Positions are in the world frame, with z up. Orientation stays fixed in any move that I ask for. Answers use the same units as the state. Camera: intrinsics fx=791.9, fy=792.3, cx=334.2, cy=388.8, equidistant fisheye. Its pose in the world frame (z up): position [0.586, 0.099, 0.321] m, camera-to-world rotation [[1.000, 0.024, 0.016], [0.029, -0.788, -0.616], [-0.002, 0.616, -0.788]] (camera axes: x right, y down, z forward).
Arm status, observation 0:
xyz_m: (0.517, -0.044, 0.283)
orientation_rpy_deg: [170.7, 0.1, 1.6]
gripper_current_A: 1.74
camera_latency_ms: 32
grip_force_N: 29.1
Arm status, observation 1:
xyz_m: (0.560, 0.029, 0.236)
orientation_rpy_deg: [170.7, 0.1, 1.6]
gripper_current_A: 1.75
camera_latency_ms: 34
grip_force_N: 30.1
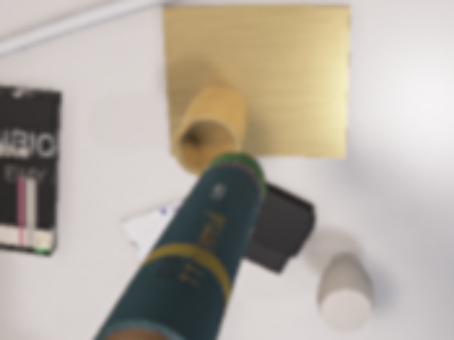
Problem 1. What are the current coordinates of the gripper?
(0.560, 0.029, 0.236)
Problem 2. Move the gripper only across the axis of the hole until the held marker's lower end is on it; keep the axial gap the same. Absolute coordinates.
(0.541, 0.013, 0.236)
